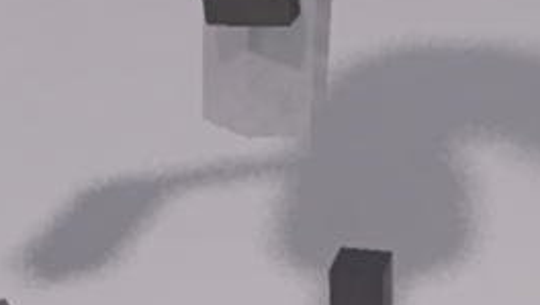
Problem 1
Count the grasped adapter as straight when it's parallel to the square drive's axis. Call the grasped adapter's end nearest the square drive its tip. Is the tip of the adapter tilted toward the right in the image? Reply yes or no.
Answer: no

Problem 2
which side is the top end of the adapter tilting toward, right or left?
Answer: right

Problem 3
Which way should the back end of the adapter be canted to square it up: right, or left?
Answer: It should be canted left.

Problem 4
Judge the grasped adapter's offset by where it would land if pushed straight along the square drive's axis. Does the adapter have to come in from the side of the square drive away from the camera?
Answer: Yes

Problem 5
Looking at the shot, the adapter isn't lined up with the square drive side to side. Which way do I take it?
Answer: Right

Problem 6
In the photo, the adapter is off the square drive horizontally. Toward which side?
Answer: The left side

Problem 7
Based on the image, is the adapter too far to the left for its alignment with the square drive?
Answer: Yes
